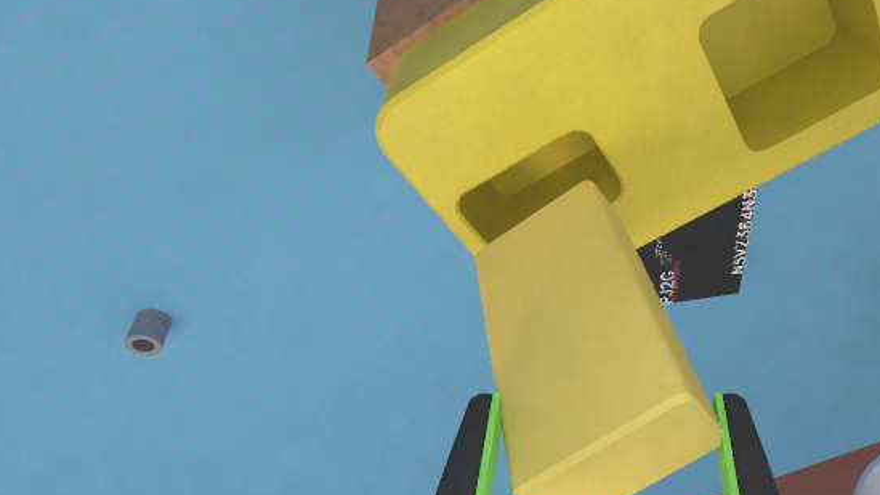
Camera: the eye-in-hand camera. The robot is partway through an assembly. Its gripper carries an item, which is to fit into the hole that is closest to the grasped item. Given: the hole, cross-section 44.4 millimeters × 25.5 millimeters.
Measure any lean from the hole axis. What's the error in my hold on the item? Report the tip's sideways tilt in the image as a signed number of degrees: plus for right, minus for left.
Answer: -7.5°
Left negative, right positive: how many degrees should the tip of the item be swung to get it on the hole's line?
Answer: 7.5°
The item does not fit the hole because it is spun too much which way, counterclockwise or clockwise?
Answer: counterclockwise
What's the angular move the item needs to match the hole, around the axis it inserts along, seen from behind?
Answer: 2.0 degrees clockwise
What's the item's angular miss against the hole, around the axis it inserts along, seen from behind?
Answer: 2.0 degrees counterclockwise
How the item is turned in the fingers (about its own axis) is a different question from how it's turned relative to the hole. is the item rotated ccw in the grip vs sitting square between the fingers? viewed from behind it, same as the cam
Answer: yes
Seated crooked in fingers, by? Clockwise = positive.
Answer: -30.6°
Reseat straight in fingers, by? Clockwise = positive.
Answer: +30.6°
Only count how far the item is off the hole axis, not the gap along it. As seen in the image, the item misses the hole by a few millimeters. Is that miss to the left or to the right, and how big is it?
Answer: To the right, 1 mm
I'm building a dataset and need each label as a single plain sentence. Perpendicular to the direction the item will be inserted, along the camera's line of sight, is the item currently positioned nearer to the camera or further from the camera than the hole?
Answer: It is positioned further from the camera.
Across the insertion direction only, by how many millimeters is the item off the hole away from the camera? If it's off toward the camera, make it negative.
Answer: +6 mm
